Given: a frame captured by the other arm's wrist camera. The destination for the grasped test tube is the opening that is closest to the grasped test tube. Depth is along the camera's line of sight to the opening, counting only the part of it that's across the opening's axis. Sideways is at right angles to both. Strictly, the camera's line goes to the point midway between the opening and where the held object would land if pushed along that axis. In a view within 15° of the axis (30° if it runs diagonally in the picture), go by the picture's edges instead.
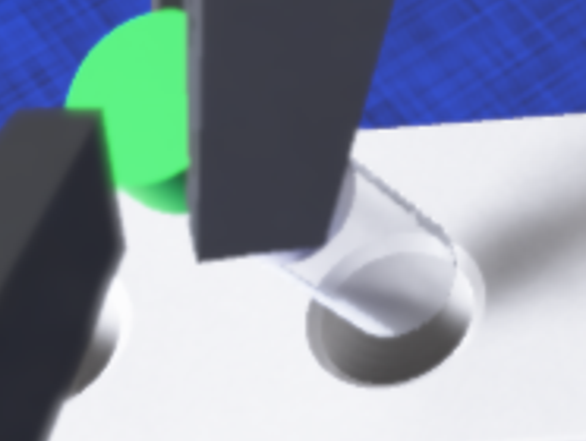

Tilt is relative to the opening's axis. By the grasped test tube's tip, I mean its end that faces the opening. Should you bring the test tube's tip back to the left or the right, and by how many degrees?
The left, 16°
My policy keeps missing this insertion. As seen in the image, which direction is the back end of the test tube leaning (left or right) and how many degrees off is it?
Left, 16 degrees
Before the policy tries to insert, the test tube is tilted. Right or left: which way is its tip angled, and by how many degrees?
Right, 16 degrees
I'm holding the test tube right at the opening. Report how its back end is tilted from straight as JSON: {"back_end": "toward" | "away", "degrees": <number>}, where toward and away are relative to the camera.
{"back_end": "toward", "degrees": 14}
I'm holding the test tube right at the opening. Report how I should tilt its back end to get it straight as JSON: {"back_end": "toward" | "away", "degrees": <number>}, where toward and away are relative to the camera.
{"back_end": "away", "degrees": 14}
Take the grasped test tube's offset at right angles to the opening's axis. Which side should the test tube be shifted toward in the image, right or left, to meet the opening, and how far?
Left, 1.3 mm
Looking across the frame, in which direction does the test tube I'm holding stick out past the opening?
To the right.
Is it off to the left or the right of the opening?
right
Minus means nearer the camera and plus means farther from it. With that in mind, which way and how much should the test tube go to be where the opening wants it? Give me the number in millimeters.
+0.9 mm
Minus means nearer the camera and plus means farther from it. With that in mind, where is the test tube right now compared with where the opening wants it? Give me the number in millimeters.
-0.9 mm
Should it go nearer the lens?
No
